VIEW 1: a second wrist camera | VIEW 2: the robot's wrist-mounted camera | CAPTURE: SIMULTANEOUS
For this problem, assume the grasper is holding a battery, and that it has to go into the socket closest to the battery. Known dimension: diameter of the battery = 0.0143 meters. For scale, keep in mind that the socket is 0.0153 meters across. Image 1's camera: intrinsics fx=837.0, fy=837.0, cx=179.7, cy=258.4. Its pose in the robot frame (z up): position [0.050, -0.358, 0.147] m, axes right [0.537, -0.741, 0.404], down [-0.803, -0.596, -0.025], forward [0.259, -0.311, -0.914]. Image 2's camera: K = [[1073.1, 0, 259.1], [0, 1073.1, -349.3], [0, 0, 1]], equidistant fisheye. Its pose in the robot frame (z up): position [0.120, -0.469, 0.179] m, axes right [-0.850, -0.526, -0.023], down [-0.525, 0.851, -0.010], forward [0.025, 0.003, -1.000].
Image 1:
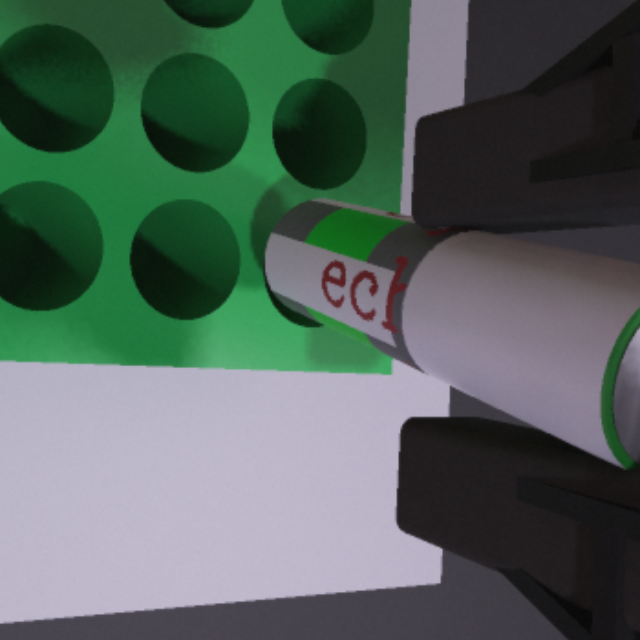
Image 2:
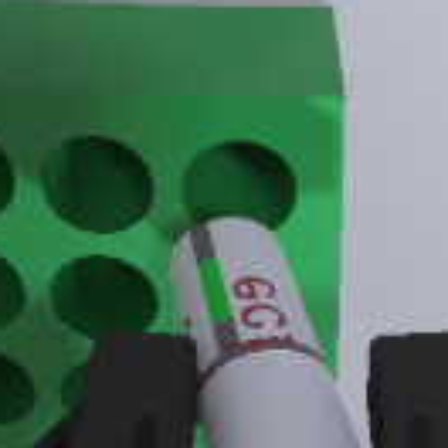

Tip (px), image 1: [315, 256]
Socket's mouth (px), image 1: [313, 271]
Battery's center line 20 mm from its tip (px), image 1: [415, 290]
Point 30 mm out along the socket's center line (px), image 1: [473, 267]
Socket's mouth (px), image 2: [239, 191]
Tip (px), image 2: [226, 262]
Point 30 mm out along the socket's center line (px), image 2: [227, 317]
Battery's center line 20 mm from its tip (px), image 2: [254, 357]
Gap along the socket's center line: 9.3 mm
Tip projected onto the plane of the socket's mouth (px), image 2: [229, 227]
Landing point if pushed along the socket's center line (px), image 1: [277, 258]
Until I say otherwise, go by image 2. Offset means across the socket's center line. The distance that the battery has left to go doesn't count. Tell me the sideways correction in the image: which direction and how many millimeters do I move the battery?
Right, 0.8 mm
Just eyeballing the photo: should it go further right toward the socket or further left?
It should go further right.
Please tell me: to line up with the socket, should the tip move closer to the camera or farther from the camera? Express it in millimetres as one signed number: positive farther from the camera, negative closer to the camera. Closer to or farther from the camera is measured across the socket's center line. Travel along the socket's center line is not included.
-5.8
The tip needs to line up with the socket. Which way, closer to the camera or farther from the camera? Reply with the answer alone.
Closer
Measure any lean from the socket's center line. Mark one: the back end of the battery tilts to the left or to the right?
right
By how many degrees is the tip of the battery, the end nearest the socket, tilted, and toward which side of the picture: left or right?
12° to the left
